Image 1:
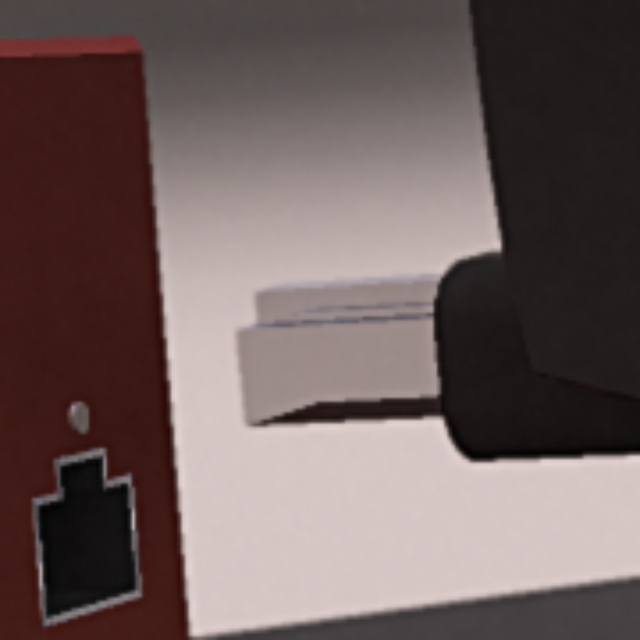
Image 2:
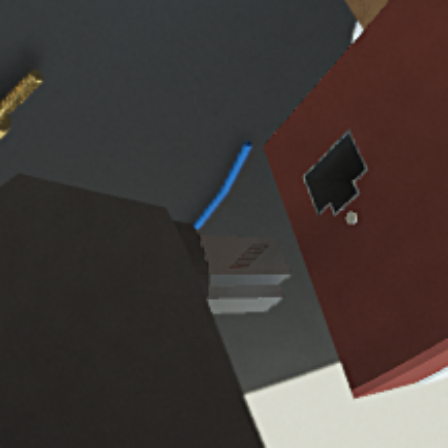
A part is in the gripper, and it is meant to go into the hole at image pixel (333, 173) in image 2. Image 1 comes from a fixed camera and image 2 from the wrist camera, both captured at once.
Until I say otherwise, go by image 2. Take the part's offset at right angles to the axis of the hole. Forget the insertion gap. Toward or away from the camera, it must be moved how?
Toward the camera
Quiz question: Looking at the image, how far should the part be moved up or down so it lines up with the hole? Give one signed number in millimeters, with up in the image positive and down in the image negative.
+17 mm
